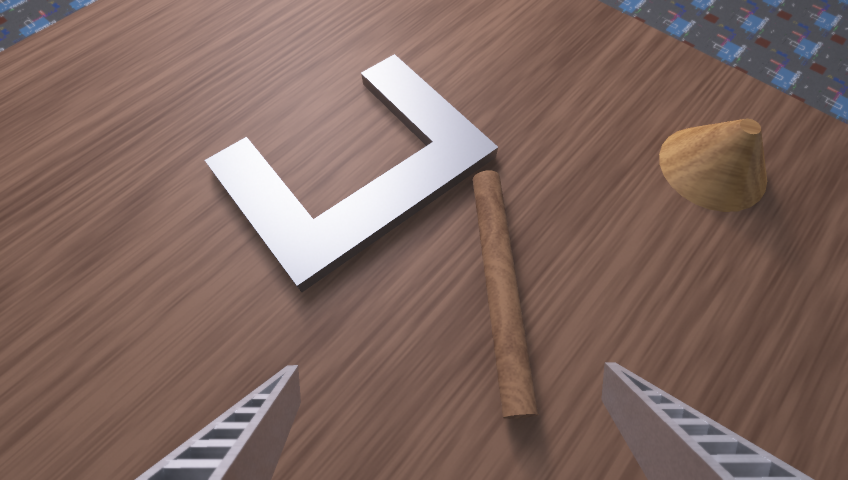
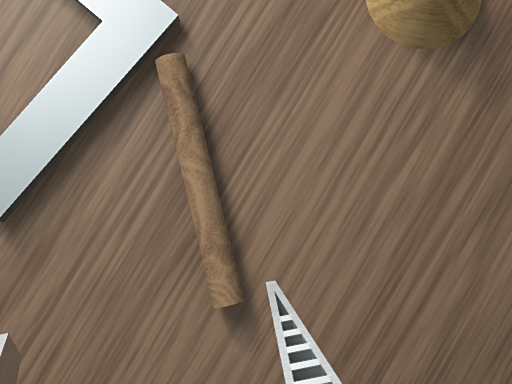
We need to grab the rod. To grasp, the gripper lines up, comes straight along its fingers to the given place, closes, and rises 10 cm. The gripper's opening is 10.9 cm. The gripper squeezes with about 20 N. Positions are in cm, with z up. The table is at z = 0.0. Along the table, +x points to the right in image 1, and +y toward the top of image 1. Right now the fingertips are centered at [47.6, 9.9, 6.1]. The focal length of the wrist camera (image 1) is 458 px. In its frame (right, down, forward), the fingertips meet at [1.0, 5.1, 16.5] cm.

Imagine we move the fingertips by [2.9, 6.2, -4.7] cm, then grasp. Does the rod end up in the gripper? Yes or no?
Yes
